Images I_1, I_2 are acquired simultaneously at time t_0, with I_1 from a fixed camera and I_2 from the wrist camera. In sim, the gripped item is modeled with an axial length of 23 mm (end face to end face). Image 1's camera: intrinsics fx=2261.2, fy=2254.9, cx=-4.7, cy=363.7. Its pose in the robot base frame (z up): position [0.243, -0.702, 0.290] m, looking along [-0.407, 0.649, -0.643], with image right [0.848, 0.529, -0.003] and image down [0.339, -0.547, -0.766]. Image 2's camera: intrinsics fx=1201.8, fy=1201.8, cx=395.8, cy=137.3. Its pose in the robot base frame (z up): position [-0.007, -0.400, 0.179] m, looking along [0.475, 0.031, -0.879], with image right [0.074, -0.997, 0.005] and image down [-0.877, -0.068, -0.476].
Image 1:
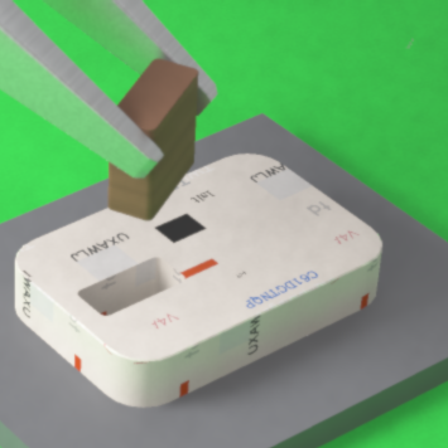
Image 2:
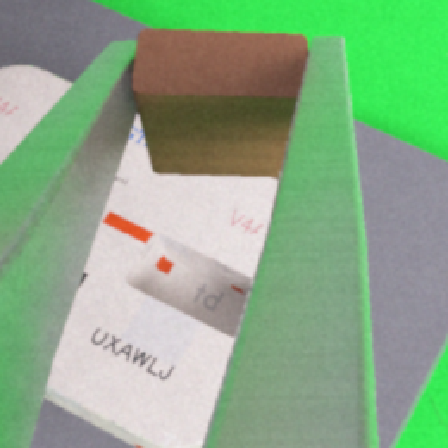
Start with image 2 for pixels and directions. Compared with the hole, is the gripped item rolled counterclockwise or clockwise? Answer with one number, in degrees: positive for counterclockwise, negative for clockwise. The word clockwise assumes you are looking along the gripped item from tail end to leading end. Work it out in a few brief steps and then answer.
Across its leading end, its midline runs from [153, 144] to [307, 148]
Matched to the hole, that would run from [165, 114] to [297, 179]
So it's rolled about 27° counterclockwise
Answer: 27
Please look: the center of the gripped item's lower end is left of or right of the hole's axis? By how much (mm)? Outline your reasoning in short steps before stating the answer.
Leading end at [230, 146], hole at [195, 284]
Gap along the axis ≈ 35.2 mm
Pushed straight in, it lands at [254, 243]
Its miss has a component of 68.4 px right
Scale that way ≈ 6.0 px/mm
Offset = 68.4 / 6.0 = 11.4 mm
Answer: Right, 11.4 mm
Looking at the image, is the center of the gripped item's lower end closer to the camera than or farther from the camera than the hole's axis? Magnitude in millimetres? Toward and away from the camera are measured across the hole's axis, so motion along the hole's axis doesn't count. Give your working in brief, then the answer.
Image 2: leading end at [230, 146], hole at [195, 284]
Image 1: leading end at [151, 184], hole at [131, 286]
Let g be the gap along the axis, d the offset away from image 2's camera, and s the offset to the right in image 2
s ≈ 11.4 mm
In image 2 it looks 16.7 mm out along the axis: 0.39 g + 0.92 d - 0.06 s = 16.7
In image 1 it looks 20.6 mm out along the axis: 0.79 g - 0.04 d - 0.61 s = 20.6
Solving: g = 35.1 mm, d = 4.0 mm
Answer: Farther, 4.0 mm
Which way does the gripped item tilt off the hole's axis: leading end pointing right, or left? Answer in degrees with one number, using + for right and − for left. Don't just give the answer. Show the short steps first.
Leading end at [230, 146]
20 mm back along its center line: [222, 73]
If it were straight, that would be at [213, 74]
The difference has a component of 9.4 px right
At about 7.74 px/mm, that's 9.4 / 7.74 = 1.2 mm
Its tail end leans asin(1.2 / 20) = 3° that way, so its leading end points left
Answer: -3
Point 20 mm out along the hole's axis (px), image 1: [135, 210]
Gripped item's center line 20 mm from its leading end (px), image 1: [154, 104]
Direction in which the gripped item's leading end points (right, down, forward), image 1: [0.02, 0.73, 0.69]
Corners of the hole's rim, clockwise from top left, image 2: [155, 230], [270, 287], [238, 341], [121, 281]
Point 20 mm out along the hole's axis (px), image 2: [177, 236]
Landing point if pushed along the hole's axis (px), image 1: [144, 320]
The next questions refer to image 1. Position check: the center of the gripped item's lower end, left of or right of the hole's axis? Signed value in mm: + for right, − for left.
3.1
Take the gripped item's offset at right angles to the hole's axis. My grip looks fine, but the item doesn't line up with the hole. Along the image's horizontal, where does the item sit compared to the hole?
To the right of it.
